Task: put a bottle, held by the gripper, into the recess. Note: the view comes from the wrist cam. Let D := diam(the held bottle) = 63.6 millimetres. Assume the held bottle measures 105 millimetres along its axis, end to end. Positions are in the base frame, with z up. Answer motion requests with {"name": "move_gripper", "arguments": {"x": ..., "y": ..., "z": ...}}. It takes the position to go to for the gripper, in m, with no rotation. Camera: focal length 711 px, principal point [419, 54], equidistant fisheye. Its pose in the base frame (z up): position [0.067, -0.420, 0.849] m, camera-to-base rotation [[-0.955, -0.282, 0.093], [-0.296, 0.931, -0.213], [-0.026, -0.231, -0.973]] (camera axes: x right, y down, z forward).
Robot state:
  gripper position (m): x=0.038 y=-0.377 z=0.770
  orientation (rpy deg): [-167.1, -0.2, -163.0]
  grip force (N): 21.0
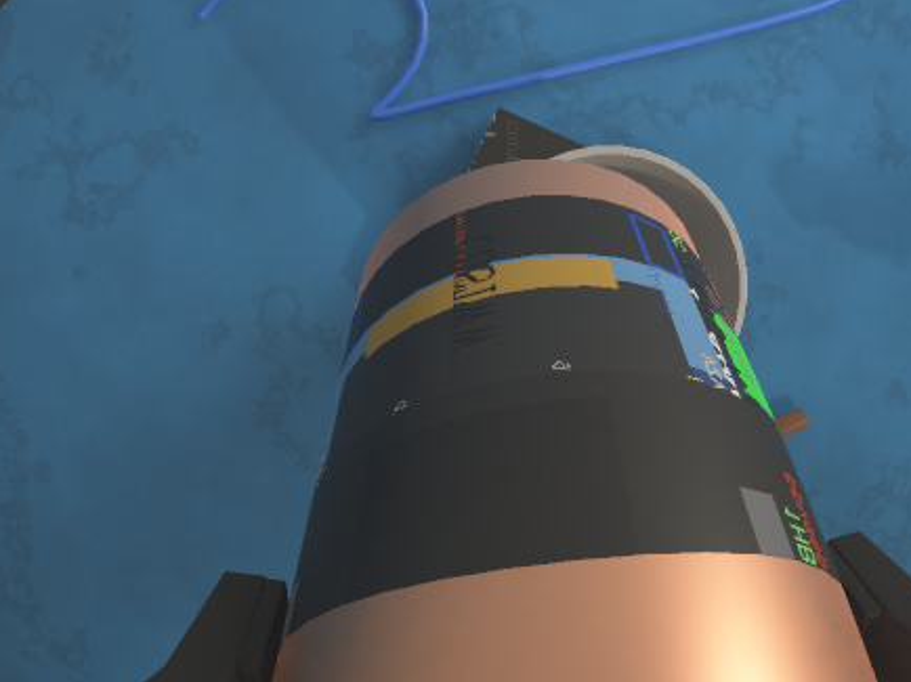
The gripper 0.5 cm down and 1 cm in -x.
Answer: {"name": "move_gripper", "arguments": {"x": 0.028, "y": -0.377, "z": 0.765}}
